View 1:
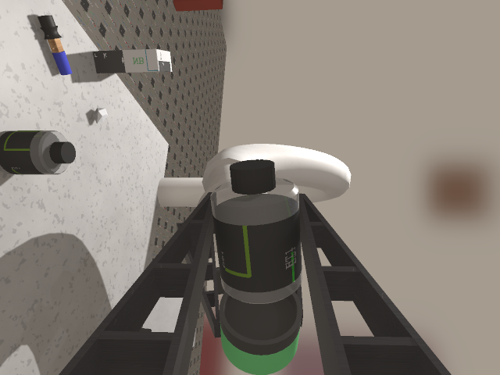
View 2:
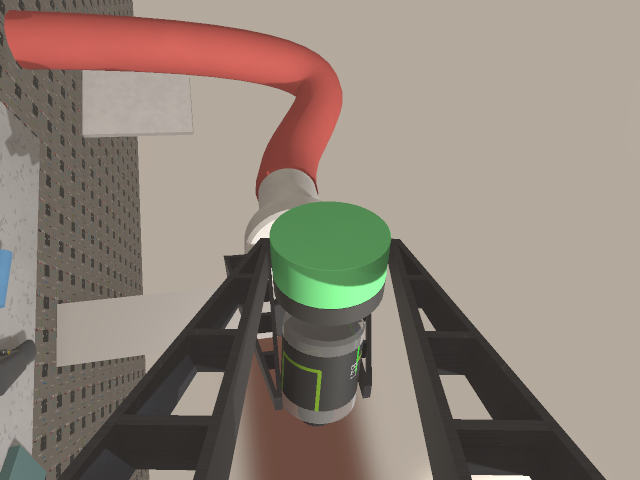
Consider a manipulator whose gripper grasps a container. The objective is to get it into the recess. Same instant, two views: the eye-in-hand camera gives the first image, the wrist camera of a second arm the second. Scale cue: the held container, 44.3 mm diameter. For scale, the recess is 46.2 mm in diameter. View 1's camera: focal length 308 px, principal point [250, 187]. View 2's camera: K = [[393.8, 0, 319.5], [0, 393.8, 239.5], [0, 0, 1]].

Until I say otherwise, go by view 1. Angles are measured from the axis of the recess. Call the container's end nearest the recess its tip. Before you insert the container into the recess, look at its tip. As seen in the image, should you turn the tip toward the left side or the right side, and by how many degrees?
The left side, 6 degrees
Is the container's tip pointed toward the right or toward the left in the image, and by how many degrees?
Toward the right, 6°
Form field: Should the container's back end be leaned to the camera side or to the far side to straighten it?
The back end should be leaned 13° to the camera side.
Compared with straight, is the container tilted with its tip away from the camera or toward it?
It's tilted with its tip toward the camera.
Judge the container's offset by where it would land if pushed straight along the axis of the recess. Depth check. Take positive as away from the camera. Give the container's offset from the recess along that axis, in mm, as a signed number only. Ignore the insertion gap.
-9
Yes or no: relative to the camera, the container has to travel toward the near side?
No
